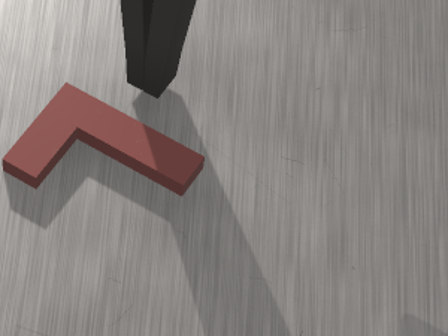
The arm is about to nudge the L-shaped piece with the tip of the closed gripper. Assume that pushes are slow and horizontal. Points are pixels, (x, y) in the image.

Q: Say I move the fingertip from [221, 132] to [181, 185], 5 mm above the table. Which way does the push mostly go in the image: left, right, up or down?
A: down

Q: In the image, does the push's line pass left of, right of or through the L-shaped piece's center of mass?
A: Right of it

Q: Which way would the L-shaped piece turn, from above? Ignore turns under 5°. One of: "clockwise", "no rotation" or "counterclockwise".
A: clockwise
